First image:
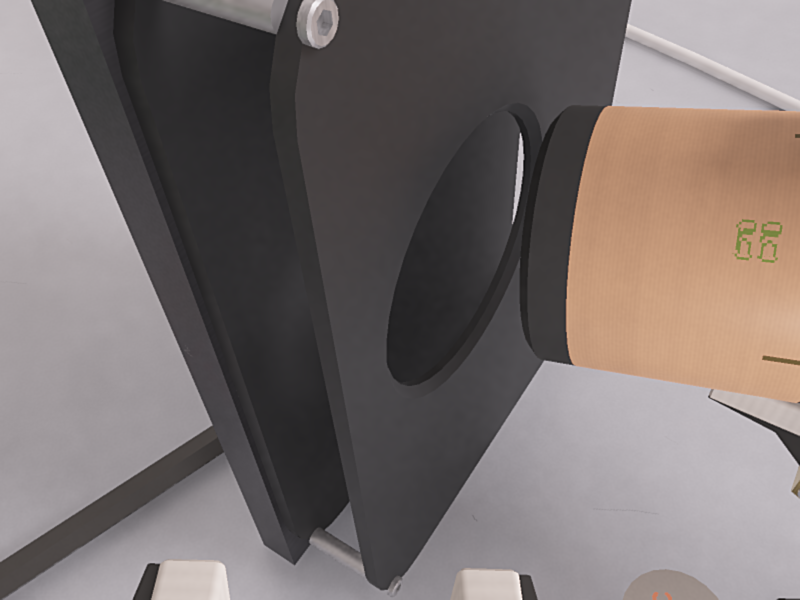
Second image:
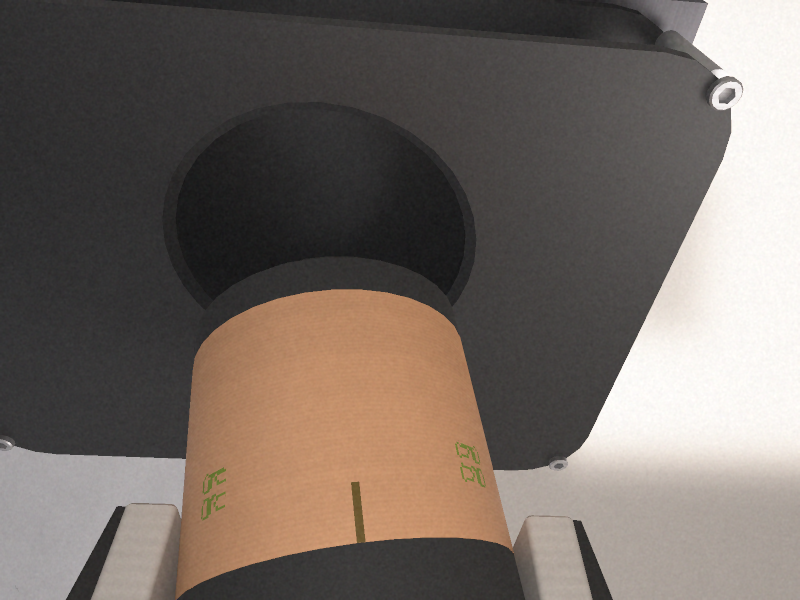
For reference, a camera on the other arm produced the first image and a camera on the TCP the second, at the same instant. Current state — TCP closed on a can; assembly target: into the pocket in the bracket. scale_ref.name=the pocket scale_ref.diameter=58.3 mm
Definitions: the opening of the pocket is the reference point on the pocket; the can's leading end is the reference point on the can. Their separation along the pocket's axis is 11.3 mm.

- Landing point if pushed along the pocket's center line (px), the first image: (500, 215)
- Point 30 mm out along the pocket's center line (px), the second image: (305, 361)
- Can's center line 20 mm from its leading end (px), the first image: (655, 244)
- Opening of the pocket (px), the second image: (322, 252)
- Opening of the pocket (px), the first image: (473, 257)
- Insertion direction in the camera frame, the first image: [-0.84, -0.37, 0.40]
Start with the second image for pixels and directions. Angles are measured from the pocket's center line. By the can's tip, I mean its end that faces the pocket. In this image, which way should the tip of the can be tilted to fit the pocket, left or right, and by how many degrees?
Right, 10 degrees
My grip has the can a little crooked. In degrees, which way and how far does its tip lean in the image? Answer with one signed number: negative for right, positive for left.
10°
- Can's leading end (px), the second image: (329, 333)
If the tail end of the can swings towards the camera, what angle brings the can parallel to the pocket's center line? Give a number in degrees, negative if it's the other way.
11
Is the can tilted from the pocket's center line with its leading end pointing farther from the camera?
No
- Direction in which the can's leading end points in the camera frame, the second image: [-0.15, -0.79, 0.59]
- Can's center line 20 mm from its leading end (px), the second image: (337, 425)
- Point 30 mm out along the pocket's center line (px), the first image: (615, 314)
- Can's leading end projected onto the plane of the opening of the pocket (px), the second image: (333, 296)
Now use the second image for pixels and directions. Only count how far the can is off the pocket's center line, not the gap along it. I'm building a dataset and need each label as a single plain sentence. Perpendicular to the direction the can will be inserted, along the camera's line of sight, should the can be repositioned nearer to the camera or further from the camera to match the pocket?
It should be repositioned nearer to the camera.
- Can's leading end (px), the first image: (551, 234)
